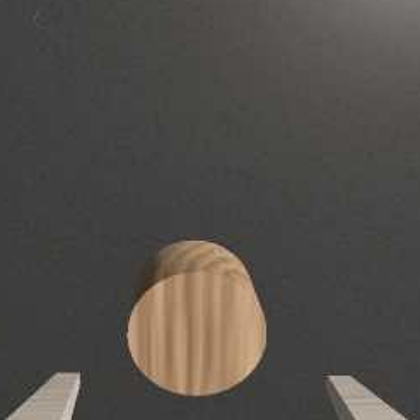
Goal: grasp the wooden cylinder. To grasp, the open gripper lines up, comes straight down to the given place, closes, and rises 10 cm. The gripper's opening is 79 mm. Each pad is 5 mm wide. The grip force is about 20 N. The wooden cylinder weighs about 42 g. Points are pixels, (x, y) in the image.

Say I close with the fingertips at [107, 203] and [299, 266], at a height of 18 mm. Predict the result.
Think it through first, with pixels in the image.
Way in: clear.
Between the pads: nothing. They close 5 mm to the side of it.
Answer: The fingers miss it, and close on air.
